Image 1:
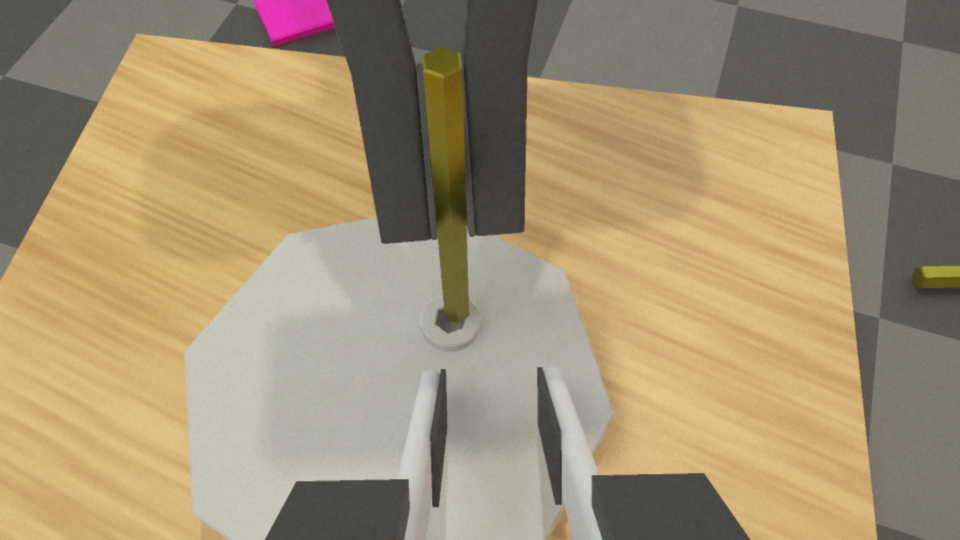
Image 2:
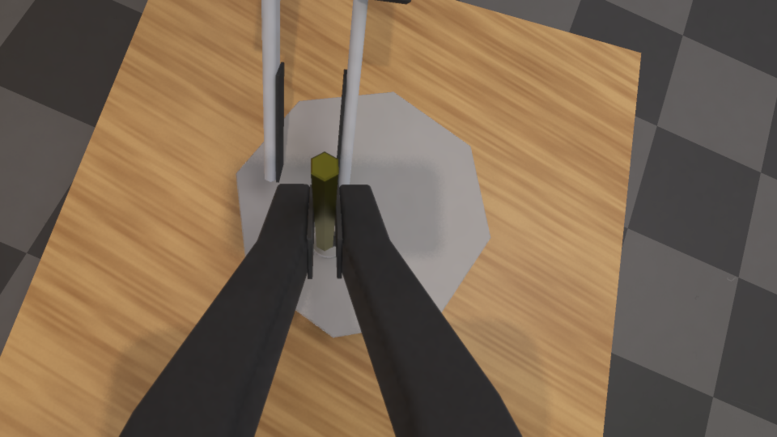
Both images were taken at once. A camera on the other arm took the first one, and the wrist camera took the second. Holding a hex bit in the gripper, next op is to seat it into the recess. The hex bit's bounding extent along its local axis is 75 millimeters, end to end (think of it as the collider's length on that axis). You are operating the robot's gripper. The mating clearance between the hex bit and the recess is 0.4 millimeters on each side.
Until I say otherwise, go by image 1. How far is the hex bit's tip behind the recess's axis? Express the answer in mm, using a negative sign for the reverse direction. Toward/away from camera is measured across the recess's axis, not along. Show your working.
Image 1: tip at (456, 311), recess at (450, 318)
Image 2: tip at (324, 242), recess at (328, 238)
Let g be the gap along the axis, d the offset away from image 1's camera, and s the offset to the right in image 1
s ≈ 1.4 mm
In image 1 it looks 1.4 mm out along the axis: 0.47 g + 0.89 d - 0.01 s = 1.4
In image 2 it looks -1.5 mm out along the axis: 0.21 g - 0.98 d - 0.02 s = -1.5
Solving: g = 0.1 mm, d = 1.5 mm
=> 1.5
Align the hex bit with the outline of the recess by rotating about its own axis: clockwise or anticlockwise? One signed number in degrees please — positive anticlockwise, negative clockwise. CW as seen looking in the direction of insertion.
-14
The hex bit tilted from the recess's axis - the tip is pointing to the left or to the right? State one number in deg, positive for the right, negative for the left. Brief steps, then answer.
Tip at (456, 311)
50 mm back along its center line: (448, 171)
If it were straight, that would be at (448, 171)
The difference has a component of 0.0 px to the right
At about 5.96 px/mm, that's 0.0 / 5.96 = 0.0 mm
Its back end leans asin(0.0 / 50) = 0° that way
=> 0
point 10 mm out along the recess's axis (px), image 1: (448, 296)
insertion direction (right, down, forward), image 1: [0.00, 0.52, 0.86]
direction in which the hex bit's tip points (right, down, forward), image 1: [0.00, 0.52, 0.86]
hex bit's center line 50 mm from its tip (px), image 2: (324, 201)
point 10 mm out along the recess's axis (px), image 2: (329, 231)
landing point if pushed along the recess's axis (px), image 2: (324, 242)
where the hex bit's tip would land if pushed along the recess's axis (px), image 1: (456, 311)
